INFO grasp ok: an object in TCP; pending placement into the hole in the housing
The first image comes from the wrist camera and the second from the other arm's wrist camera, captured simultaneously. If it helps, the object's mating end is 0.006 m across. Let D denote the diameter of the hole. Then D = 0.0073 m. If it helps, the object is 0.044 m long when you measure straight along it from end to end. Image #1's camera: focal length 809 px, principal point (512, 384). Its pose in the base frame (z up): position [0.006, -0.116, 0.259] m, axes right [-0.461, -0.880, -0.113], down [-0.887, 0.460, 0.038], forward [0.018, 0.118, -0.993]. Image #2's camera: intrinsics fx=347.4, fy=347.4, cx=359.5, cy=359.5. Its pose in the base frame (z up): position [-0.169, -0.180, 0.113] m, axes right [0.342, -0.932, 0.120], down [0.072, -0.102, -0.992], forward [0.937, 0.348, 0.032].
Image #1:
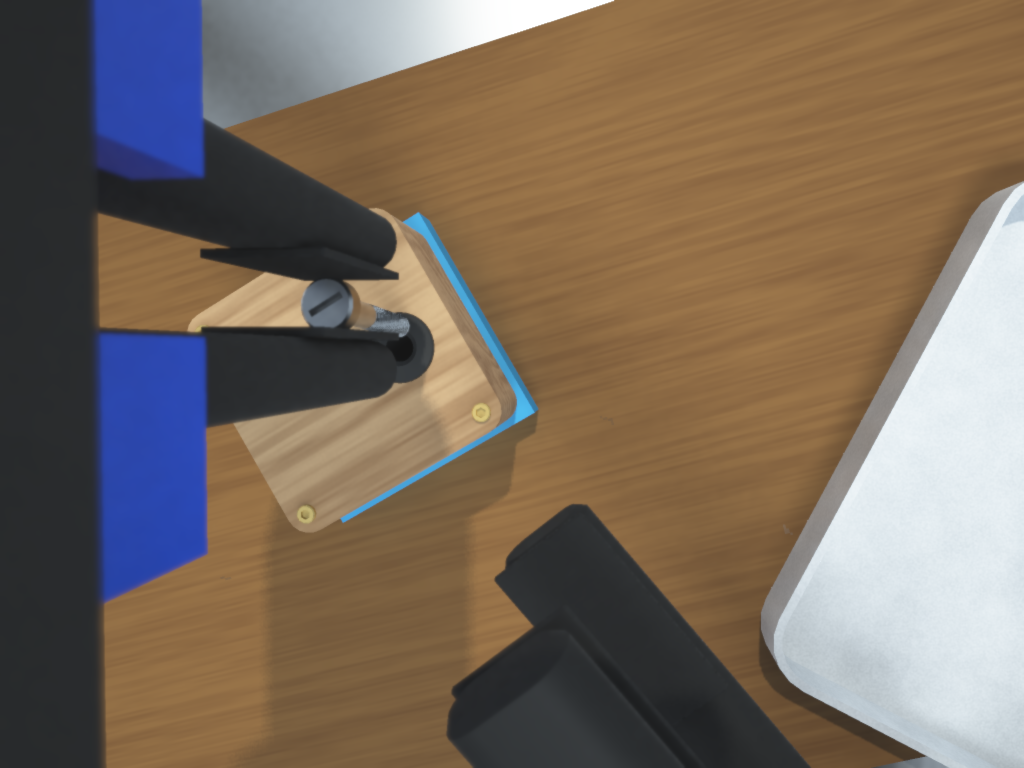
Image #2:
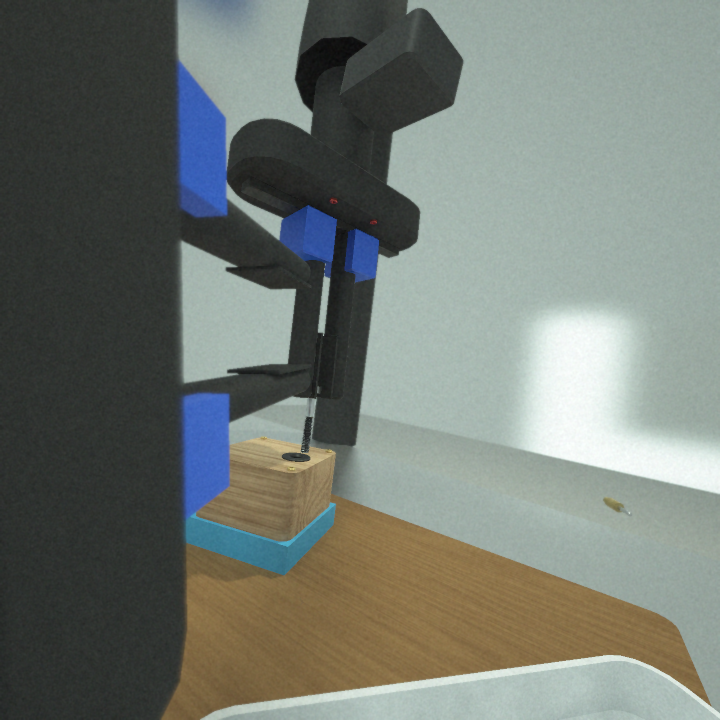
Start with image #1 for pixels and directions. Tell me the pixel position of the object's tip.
(398, 326)
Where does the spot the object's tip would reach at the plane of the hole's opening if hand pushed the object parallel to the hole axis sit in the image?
(400, 326)
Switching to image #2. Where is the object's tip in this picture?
(304, 452)
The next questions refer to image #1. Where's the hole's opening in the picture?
(398, 347)
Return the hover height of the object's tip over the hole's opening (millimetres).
2.1
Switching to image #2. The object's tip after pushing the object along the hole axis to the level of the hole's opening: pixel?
(304, 455)
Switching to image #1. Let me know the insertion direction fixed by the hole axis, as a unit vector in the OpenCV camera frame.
[0.11, -0.04, 0.99]
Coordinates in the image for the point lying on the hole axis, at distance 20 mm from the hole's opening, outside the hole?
(377, 347)
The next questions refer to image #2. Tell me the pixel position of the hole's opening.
(296, 456)
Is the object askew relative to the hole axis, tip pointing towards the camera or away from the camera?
Towards
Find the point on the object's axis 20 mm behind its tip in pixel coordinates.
(308, 421)
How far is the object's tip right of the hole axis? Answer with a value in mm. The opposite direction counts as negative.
4.9
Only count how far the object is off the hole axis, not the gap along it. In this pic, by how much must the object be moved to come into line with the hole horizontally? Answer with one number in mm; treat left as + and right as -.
+4.9 mm
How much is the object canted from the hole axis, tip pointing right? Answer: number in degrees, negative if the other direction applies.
0
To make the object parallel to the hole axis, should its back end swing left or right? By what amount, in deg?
0 degrees
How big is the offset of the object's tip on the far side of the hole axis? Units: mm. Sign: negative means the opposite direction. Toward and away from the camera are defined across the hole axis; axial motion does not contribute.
2.5
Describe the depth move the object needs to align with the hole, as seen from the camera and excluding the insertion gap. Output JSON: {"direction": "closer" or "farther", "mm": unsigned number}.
{"direction": "closer", "mm": 2.5}
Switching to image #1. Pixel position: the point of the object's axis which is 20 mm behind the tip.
(369, 317)
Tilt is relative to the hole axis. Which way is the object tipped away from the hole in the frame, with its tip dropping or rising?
dropping
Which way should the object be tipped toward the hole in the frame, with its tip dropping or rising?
rising
